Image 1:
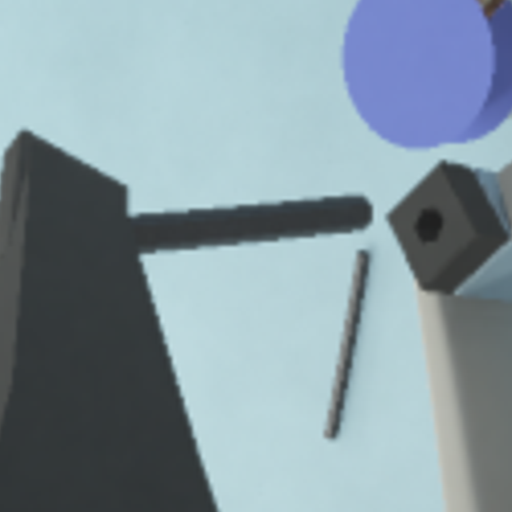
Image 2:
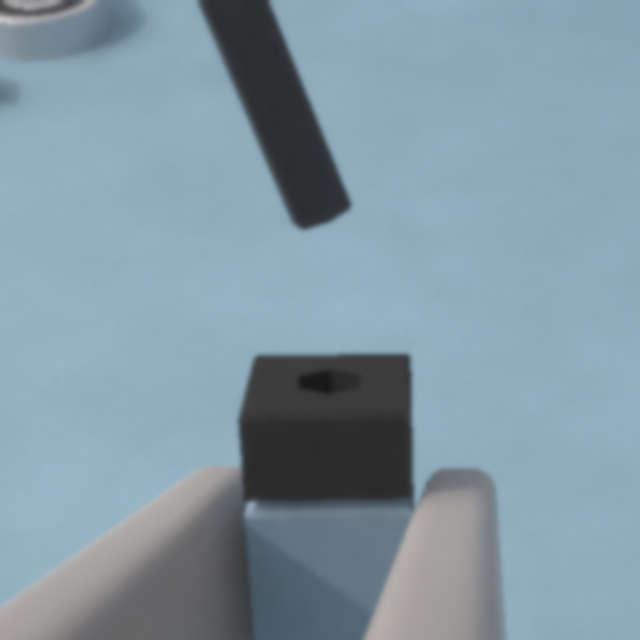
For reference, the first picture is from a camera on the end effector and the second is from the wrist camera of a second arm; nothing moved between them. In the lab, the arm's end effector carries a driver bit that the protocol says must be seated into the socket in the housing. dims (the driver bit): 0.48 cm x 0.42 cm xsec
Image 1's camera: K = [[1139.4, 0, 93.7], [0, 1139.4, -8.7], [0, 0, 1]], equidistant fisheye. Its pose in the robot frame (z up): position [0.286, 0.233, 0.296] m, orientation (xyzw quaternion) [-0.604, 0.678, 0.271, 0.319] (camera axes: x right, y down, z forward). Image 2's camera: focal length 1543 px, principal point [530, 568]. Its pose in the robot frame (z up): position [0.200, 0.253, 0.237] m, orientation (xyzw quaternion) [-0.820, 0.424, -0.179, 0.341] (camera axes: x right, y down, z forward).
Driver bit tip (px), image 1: [365, 211]
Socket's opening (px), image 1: [429, 224]
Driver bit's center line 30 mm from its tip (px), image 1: [143, 233]
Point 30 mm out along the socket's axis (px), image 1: [259, 194]
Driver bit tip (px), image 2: [323, 218]
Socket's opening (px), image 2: [328, 381]
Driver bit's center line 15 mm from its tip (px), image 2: [236, 9]
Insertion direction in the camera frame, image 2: [-0.02, 0.89, 0.46]
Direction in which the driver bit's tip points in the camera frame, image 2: [0.33, 0.83, 0.46]
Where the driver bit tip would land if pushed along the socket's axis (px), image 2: [331, 380]
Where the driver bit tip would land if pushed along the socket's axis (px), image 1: [429, 223]
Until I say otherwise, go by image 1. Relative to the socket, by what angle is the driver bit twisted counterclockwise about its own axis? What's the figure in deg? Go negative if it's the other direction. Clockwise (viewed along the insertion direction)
18
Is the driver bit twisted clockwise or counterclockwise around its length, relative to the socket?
Counterclockwise
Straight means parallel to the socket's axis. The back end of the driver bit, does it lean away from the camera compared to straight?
Yes
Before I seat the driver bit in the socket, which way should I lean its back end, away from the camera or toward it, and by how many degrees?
Toward the camera, by 14 degrees.
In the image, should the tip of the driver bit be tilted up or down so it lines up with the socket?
down
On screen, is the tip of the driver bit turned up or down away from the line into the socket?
up
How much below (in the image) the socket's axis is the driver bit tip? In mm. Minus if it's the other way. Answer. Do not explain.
-0.2
